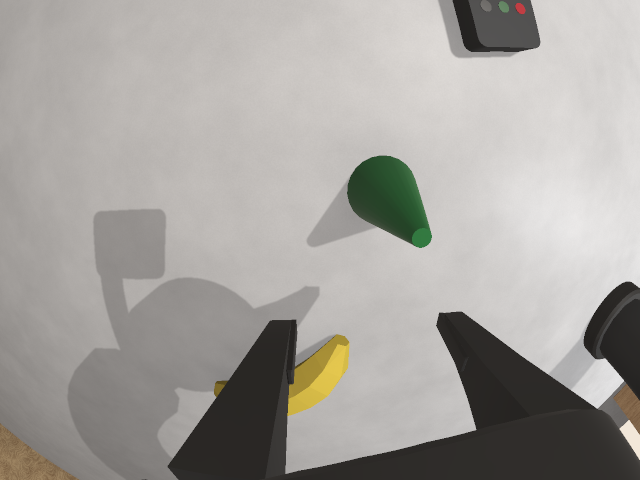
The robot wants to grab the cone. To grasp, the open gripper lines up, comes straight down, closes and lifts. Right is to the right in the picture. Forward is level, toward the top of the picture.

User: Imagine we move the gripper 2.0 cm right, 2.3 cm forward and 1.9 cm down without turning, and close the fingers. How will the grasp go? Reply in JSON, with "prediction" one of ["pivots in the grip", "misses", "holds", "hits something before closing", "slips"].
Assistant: {"prediction": "holds"}

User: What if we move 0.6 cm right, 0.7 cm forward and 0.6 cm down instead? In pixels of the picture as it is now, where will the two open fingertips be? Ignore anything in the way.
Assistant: (314, 298) and (450, 291)

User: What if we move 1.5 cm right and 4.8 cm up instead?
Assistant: (355, 457) and (539, 419)

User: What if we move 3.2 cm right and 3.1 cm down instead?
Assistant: (377, 278) and (478, 273)

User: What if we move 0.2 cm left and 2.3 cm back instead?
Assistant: (294, 371) and (419, 365)
